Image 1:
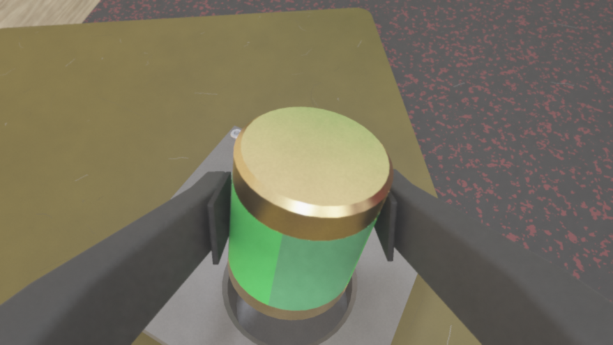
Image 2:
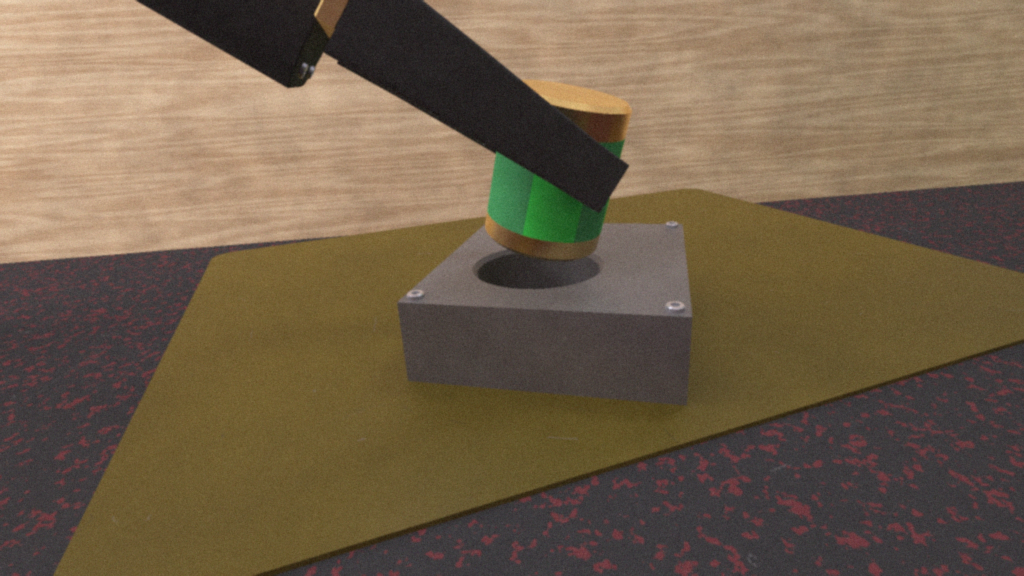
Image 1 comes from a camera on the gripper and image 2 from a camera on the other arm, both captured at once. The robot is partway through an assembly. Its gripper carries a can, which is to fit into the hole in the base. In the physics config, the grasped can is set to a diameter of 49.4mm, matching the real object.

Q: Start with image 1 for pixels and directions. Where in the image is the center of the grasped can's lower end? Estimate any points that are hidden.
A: (289, 264)
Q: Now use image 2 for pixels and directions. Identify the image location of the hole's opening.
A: (537, 265)
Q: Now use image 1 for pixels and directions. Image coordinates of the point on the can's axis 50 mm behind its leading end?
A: (310, 177)
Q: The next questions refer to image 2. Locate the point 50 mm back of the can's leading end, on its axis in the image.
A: (564, 122)
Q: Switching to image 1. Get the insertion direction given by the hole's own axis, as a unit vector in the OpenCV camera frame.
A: [-0.01, 0.59, 0.81]
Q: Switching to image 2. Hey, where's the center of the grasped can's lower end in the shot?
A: (540, 237)
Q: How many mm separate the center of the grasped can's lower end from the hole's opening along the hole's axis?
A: 12.2 mm
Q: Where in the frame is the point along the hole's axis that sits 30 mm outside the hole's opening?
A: (535, 198)
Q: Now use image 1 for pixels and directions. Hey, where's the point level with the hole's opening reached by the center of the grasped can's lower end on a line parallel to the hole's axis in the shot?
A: (290, 275)
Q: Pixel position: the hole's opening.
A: (290, 279)
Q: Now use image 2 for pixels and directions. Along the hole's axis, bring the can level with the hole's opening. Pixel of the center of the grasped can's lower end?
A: (541, 264)
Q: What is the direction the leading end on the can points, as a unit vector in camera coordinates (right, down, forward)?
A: [-0.17, 0.88, 0.45]
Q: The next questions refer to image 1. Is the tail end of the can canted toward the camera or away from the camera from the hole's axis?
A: Away
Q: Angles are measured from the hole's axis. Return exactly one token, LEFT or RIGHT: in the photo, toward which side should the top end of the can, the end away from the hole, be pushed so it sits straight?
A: LEFT
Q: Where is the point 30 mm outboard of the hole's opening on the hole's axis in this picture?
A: (287, 249)
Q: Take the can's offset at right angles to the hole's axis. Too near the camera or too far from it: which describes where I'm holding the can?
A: Too far from it.
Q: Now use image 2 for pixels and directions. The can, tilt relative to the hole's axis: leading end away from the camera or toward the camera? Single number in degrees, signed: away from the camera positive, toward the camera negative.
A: +6
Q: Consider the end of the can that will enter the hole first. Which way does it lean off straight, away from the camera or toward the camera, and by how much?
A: Away from the camera, 6°
